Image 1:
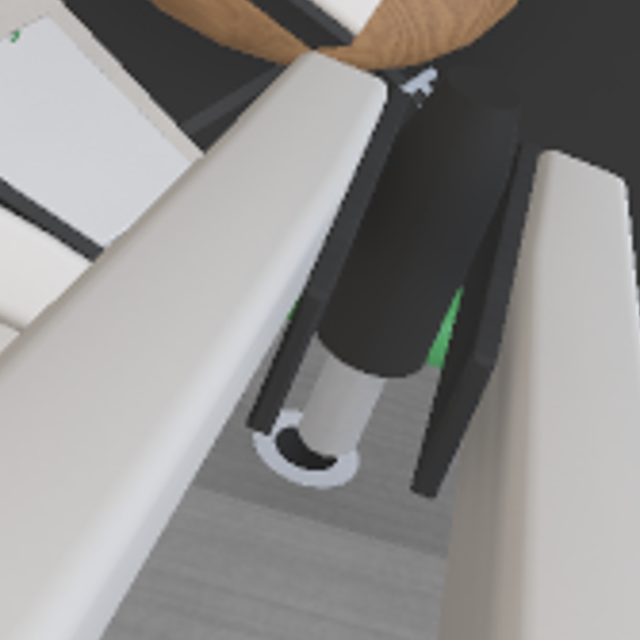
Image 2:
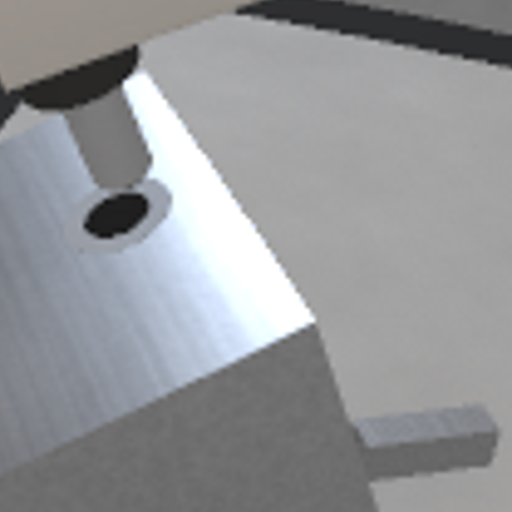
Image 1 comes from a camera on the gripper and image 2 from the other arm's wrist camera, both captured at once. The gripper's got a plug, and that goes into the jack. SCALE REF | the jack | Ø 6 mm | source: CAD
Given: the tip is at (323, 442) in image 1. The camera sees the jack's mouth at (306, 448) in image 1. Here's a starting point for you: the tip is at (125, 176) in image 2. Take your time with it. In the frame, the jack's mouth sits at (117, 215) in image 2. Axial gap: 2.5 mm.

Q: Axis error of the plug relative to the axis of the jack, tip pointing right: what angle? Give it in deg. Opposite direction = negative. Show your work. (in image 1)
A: Tip at (323, 442)
30 mm back along its center line: (454, 153)
If it were straight, that would be at (452, 151)
The difference has a component of 2.2 px right
At about 11.65 px/mm, that's 2.2 / 11.65 = 0.2 mm
Its back end leans asin(0.2 / 30) = 0° that way
Answer: 0
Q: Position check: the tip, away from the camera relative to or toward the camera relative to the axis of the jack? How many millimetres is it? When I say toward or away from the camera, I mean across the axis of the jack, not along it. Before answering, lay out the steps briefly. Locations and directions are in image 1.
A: Image 1: tip at (323, 442), jack at (306, 448)
Image 2: tip at (125, 176), jack at (117, 215)
Let g be the gap along the axis, d the offset away from image 1's camera, and s the offset to the right in image 1
s ≈ 1.2 mm
In image 1 it looks 1.0 mm out along the axis: 0.82 g + 0.57 d = 1.0
In image 2 it looks 2.0 mm across the axis (right is positive): -0.99 d + 0.12 s = 2.0
Solving: g = 2.5 mm, d = -1.9 mm
Answer: 1.9 mm toward
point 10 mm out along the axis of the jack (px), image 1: (347, 355)
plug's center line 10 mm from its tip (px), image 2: (84, 81)
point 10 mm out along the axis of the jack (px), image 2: (75, 122)
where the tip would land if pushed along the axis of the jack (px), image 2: (135, 199)
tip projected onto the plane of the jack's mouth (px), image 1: (313, 465)
